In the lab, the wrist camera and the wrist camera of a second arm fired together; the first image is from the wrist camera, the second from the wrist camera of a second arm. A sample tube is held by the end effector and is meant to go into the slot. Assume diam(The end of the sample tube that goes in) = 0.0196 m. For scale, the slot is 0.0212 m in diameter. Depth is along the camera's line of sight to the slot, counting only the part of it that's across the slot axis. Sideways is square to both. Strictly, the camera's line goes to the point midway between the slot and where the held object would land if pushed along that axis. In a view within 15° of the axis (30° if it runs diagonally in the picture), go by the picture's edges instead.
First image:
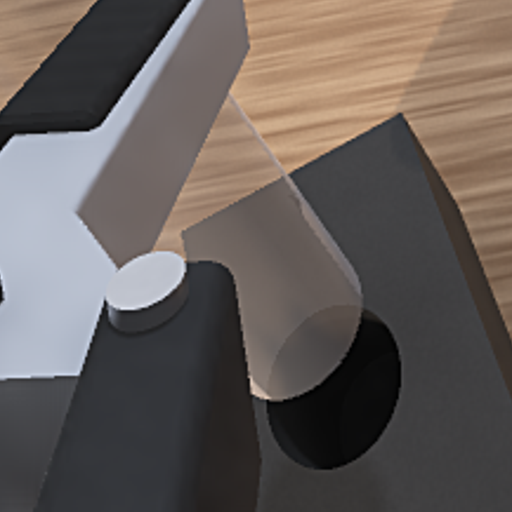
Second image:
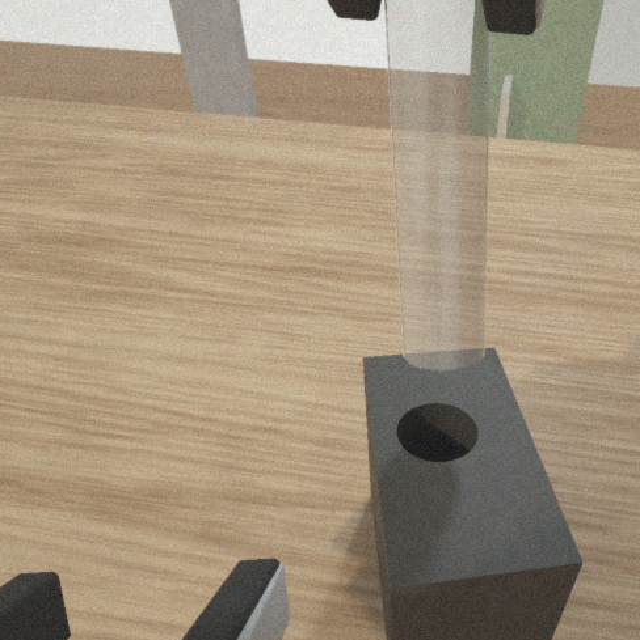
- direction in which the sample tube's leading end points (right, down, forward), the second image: [0.03, 0.89, 0.46]

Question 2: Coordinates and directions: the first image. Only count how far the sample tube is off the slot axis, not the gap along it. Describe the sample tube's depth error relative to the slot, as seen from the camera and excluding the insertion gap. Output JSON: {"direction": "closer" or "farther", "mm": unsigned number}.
{"direction": "farther", "mm": 2.9}

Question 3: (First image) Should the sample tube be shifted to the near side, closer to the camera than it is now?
Yes

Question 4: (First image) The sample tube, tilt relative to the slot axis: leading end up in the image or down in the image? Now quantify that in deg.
8° down

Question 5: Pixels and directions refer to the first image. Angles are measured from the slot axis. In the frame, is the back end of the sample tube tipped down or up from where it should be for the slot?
up

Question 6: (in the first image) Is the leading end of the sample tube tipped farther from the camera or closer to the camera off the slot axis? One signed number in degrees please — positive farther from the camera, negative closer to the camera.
-13
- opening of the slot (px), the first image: (334, 383)
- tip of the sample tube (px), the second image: (443, 356)
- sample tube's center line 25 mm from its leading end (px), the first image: (232, 242)
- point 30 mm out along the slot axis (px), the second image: (443, 338)
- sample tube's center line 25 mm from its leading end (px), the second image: (442, 252)
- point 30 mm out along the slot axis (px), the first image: (280, 353)
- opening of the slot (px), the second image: (437, 431)
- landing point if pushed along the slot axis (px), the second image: (439, 418)
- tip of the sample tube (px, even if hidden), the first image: (298, 323)
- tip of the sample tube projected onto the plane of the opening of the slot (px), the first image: (333, 347)
